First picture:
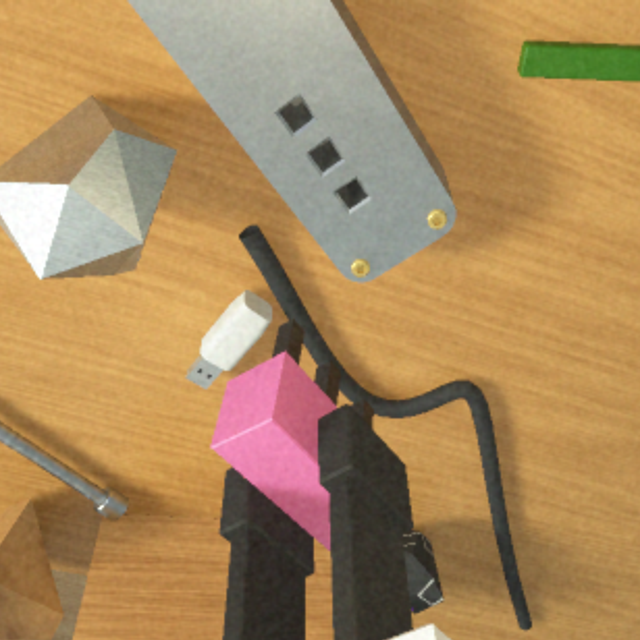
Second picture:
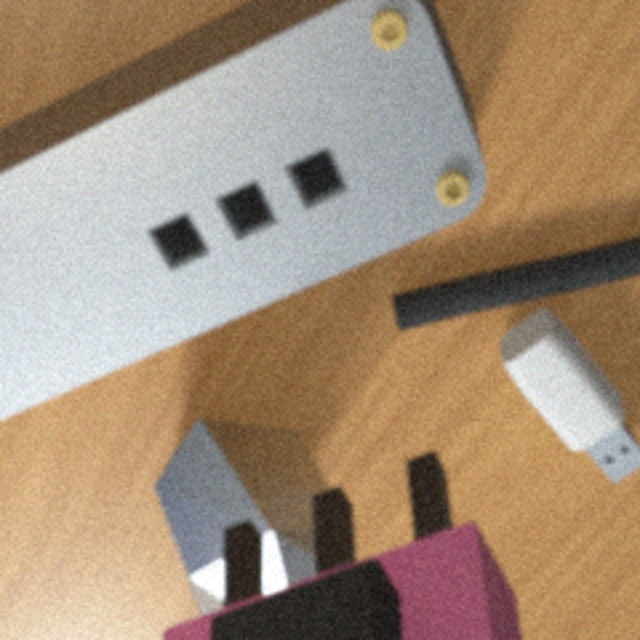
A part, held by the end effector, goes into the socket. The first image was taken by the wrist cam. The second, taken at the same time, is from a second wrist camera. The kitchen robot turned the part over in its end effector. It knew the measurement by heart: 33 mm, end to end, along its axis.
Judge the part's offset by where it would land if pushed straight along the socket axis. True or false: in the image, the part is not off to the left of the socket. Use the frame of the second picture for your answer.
True
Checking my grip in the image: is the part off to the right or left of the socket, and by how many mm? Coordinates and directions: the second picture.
Right, 13 mm
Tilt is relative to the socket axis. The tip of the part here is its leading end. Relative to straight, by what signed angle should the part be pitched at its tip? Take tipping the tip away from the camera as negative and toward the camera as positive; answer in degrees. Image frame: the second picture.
-7°
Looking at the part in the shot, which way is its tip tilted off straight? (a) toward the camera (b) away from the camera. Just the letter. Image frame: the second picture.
a
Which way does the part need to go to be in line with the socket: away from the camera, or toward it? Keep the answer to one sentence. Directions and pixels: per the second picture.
It needs to go toward the camera.
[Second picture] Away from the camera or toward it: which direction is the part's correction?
Toward the camera.
